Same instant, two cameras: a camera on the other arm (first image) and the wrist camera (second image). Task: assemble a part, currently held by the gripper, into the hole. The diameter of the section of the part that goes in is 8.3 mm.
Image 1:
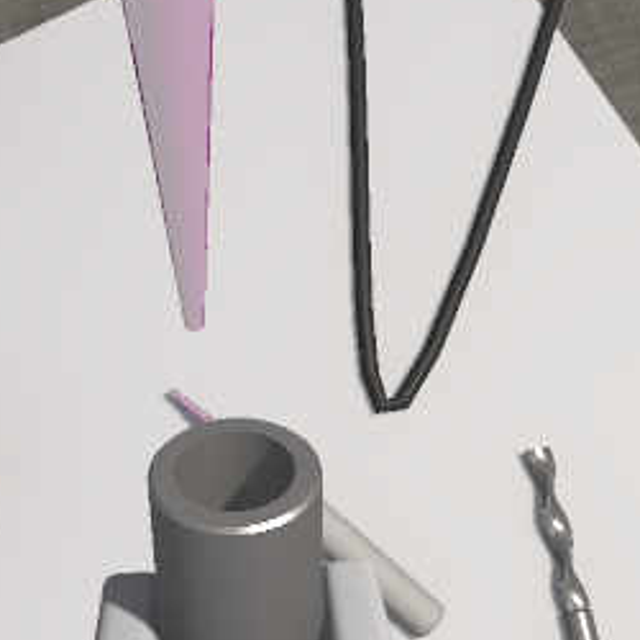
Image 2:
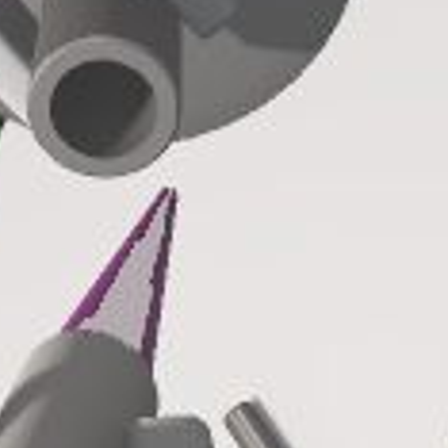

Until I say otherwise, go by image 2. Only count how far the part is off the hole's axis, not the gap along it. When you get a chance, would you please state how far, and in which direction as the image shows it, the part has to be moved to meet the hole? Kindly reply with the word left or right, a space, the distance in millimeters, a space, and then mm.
left 6.4 mm
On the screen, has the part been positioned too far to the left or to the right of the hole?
It has been positioned too far to the right.
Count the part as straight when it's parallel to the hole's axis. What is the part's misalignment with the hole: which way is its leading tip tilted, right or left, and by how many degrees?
Right, 7 degrees
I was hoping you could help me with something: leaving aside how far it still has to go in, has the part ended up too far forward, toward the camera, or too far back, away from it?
back
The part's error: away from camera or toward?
Away from the camera.
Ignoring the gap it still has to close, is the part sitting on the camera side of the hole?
No
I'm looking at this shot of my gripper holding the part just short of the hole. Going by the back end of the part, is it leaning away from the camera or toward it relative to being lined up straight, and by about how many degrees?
Toward the camera, 9°
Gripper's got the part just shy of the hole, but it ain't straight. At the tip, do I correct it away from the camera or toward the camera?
Toward
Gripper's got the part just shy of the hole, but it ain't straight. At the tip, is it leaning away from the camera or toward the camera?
Away
